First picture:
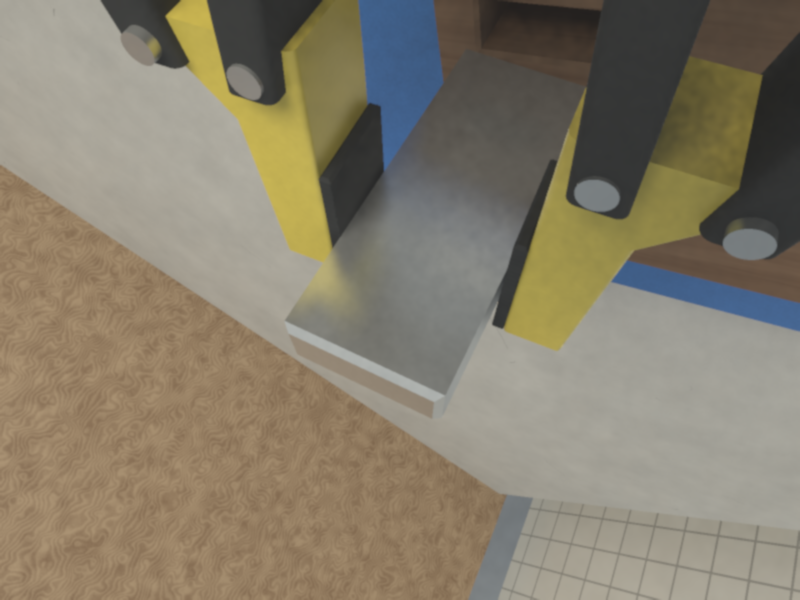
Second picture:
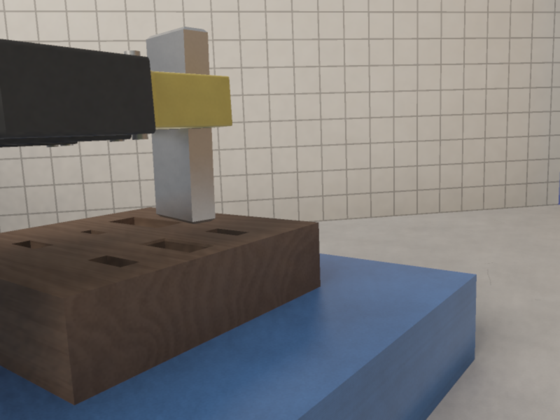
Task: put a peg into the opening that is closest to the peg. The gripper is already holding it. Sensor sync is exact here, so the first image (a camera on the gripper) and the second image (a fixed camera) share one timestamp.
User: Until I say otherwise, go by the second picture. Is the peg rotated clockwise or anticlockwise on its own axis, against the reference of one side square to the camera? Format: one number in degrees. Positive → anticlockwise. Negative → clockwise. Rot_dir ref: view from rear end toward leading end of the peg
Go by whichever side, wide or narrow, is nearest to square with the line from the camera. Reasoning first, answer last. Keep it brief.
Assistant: Across its leading end, its midline runs from (176, 220) to (193, 217)
Square to the camera, that would run from (174, 219) to (195, 218)
So it's rolled about 32° anticlockwise
Answer: 32
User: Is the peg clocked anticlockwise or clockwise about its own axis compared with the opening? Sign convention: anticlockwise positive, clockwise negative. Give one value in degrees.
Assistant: -10
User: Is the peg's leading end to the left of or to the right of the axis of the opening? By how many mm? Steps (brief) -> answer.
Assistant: Leading end at (184, 218), opening at (176, 244)
Gap along the axis ≈ 9.5 mm
Pushed straight in, it lands at (186, 242)
Its miss has a component of 10.3 px to the right
Scale that way ≈ 2.58 px/mm
Offset = 10.3 / 2.58 = 4.0 mm
Answer: 4.0 mm right
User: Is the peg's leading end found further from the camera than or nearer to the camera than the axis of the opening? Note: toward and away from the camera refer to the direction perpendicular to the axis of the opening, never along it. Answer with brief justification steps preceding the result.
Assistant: The second picture: leading end at (184, 218), opening at (176, 244)
The first picture: leading end at (526, 86), opening at (542, 34)
Let g be the gap along the axis, d the offset away from the second picture's camera, and s the offset to the right in the second picture
s ≈ 4.0 mm
In the second picture it looks 10.0 mm out along the axis: 0.98 g + 0.21 d = 10.0
In the first picture it looks 2.2 mm across the axis (right is positive): 0.96 d - 0.29 s = 2.2
Solving: g = 9.5 mm, d = 3.5 mm
Answer: Further
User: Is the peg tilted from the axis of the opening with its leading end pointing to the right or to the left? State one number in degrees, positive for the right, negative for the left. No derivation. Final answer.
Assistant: -1
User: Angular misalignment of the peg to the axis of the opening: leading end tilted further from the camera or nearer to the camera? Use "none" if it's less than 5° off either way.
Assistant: none
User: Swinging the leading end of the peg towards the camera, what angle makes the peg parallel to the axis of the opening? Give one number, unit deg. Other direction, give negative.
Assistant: 1
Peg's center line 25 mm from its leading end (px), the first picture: (478, 170)
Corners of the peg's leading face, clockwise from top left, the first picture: (473, 51), (588, 88), (578, 119), (469, 83)
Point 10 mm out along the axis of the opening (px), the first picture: (525, 64)
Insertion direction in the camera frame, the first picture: [0.42, -0.80, 0.43]
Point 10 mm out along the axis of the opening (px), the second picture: (174, 219)
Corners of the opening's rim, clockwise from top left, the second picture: (142, 244), (164, 238), (212, 245), (190, 251)
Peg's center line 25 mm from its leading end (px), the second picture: (181, 155)
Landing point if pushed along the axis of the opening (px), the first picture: (541, 57)
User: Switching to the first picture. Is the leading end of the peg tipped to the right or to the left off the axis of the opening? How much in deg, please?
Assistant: 1° right
